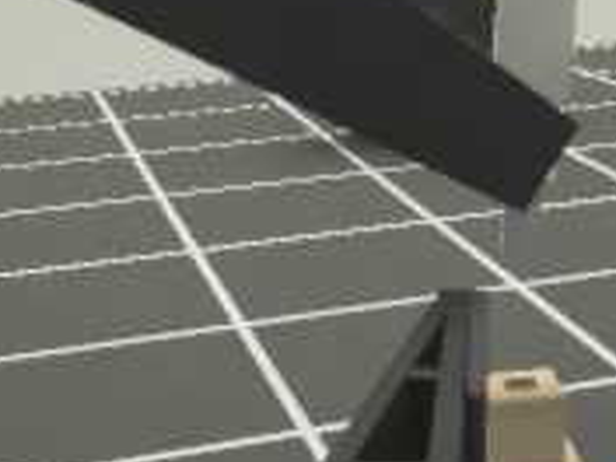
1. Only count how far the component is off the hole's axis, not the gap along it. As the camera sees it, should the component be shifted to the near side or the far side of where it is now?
the far side

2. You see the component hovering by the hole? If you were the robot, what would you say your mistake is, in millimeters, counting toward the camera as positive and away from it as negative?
+4 mm

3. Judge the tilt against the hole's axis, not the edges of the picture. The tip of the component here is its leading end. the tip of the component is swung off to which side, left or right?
left

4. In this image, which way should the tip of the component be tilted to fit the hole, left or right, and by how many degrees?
Right, 6 degrees

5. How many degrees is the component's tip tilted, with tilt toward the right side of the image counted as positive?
-6°

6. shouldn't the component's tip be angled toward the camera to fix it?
no
